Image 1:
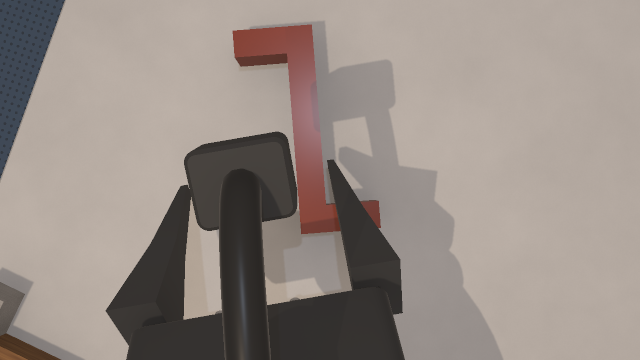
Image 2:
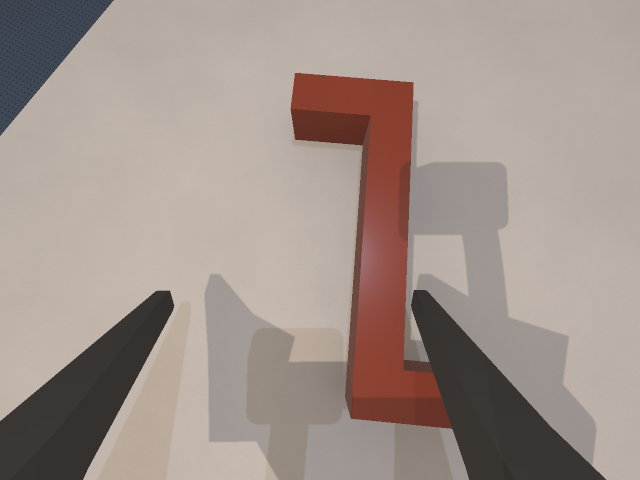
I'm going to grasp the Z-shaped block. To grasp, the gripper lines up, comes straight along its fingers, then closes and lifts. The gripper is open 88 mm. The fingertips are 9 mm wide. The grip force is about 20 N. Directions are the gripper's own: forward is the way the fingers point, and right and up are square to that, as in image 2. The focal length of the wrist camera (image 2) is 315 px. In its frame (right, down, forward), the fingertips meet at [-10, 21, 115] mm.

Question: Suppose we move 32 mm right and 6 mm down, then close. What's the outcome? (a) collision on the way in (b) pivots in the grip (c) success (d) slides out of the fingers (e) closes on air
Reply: c

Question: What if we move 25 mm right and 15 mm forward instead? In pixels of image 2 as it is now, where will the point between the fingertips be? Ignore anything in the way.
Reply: [357, 274]

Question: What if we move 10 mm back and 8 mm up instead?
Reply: [288, 298]
